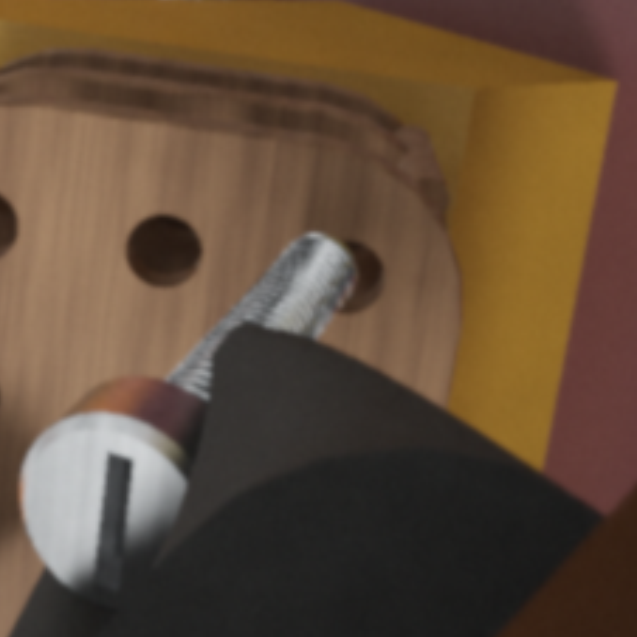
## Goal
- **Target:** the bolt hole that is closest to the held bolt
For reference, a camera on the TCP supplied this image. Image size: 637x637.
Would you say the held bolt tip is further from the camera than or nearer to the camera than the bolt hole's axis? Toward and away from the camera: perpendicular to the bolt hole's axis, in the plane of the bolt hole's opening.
Nearer
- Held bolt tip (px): (321, 268)
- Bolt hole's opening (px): (346, 277)
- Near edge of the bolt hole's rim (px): (345, 240)
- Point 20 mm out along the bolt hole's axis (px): (350, 353)
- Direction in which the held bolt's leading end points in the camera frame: [0.31, -0.21, 0.93]
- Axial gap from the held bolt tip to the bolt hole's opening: 5.2 mm
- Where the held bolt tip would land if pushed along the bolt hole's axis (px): (321, 251)
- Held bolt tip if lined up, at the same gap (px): (347, 295)
